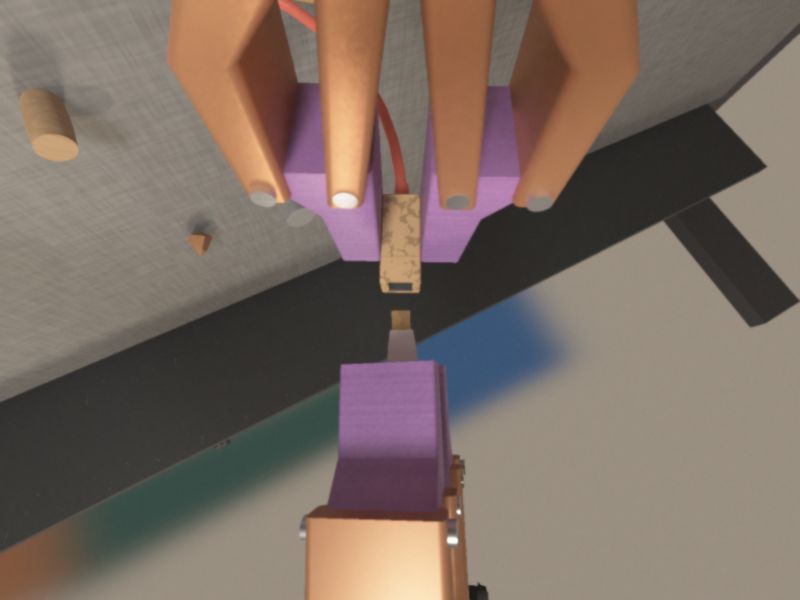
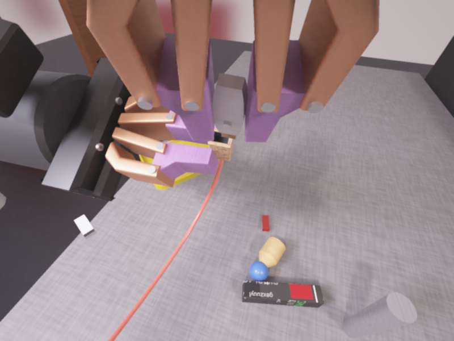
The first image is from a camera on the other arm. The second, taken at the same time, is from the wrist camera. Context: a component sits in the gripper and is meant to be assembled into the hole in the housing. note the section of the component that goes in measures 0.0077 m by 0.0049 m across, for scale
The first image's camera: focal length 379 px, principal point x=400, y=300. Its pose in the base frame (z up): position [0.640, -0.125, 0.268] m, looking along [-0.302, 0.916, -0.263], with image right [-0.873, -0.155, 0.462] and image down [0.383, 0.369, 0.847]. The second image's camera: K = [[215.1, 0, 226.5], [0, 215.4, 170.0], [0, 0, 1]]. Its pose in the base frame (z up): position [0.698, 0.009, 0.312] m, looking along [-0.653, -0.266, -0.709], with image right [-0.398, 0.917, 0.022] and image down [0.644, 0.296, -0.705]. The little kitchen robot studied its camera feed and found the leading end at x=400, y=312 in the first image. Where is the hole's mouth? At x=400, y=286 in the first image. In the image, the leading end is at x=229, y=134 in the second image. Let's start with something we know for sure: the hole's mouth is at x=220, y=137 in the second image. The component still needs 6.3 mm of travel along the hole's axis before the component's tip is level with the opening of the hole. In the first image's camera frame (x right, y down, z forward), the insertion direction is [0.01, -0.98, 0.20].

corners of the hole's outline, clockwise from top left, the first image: x=388, y=282, x=411, y=283, x=411, y=290, x=390, y=290
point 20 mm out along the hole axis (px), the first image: x=399, y=361
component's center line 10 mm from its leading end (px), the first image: x=401, y=348
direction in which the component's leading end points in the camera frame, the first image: [-0.03, -0.98, 0.22]
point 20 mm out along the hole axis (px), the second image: x=219, y=119
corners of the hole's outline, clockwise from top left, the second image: x=214, y=131, x=229, y=134, x=227, y=143, x=212, y=140
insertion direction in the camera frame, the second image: [0.00, 0.28, 0.96]
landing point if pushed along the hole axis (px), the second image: x=229, y=139
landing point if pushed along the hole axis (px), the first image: x=400, y=291
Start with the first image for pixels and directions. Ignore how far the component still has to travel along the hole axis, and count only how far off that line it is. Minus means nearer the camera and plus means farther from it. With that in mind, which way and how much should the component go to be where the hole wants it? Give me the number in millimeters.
-4.9 mm
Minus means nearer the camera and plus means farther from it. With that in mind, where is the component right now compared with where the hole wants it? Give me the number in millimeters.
+4.9 mm
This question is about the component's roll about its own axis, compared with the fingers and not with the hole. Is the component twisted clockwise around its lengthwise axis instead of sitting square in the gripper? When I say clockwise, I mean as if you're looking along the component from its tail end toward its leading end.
yes
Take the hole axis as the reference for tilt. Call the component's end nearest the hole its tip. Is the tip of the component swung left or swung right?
It's swung left.
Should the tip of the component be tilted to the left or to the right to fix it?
The tip should be tilted to the right.
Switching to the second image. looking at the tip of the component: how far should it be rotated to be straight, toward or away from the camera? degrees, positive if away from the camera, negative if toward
+3°
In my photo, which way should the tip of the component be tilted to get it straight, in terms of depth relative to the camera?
Away from the camera
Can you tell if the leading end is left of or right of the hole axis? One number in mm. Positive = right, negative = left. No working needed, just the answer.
4.8
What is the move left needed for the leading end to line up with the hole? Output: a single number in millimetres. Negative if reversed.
4.8
